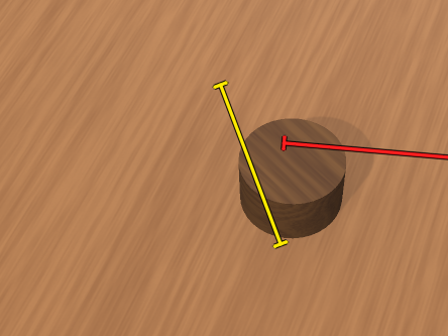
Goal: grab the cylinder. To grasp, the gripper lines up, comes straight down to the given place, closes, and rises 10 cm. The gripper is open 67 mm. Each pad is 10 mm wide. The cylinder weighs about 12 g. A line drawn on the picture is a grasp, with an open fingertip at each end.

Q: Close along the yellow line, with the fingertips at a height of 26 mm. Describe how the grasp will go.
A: The fingers miss it, and close on air.
